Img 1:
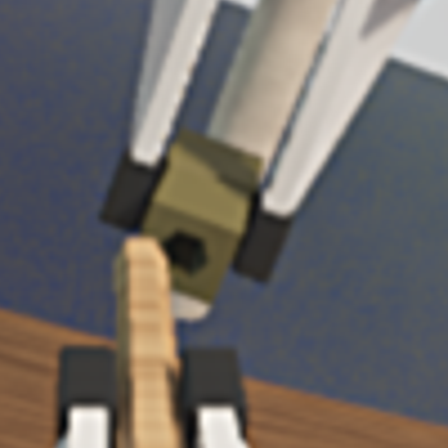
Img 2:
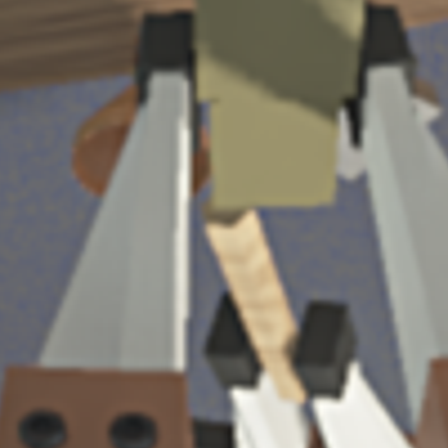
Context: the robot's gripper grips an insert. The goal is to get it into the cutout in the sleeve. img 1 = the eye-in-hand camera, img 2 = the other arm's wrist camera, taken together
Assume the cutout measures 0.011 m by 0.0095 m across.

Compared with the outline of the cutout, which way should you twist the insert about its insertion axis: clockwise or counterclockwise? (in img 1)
Twist it clockwise.

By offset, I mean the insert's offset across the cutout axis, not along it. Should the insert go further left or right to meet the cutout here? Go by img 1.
right

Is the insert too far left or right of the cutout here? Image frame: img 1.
left

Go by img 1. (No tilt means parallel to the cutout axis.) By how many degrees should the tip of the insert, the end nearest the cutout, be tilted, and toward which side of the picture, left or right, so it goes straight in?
12° to the right
